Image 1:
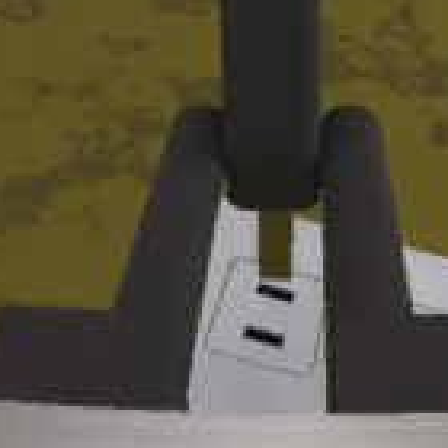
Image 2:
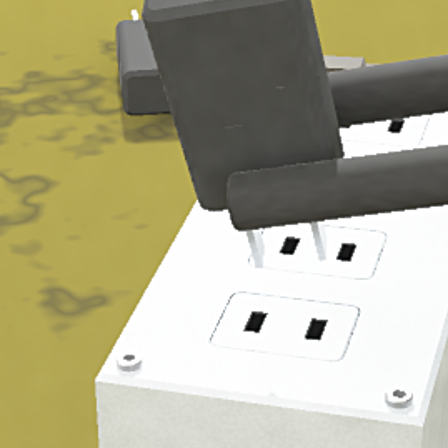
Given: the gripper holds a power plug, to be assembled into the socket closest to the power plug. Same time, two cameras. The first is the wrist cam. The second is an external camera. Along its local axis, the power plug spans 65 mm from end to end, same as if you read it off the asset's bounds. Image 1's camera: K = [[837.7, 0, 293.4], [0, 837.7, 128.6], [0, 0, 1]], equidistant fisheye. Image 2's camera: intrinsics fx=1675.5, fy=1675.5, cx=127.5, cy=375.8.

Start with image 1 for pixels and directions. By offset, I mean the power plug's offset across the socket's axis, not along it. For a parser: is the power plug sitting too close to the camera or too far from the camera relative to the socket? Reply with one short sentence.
It is too close to the camera.

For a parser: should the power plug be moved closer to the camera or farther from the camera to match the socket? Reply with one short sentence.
It should be moved farther from the camera.

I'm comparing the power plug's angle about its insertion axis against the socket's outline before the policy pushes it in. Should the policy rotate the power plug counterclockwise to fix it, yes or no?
No.

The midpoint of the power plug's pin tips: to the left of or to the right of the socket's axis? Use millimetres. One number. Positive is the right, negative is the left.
-1.6

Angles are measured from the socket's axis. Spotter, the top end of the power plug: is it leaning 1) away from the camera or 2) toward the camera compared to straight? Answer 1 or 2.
1

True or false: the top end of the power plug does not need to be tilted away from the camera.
True
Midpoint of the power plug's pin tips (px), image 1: (277, 260)
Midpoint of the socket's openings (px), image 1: (269, 314)
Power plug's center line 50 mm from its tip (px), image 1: (273, 12)
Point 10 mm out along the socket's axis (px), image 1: (278, 283)
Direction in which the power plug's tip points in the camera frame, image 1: [0.00, 0.90, 0.43]
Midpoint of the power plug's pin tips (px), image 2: (292, 255)
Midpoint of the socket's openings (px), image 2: (285, 325)
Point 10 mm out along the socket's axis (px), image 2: (286, 283)
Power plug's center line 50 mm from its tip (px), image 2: (238, 48)
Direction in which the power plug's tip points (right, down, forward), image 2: [0.26, 0.69, 0.67]
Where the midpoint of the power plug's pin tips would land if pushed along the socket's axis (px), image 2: (290, 330)
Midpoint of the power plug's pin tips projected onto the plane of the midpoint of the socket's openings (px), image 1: (261, 317)

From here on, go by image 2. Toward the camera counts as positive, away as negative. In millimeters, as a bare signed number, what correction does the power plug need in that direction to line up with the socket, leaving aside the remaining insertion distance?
-1.8

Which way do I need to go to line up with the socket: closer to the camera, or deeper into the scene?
Deeper into the scene.

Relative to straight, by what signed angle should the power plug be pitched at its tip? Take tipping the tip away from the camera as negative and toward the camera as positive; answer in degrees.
+11°

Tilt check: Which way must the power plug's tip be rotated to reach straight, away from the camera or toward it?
The tip must be rotated 11° toward the camera.

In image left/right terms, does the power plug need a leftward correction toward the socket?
Yes
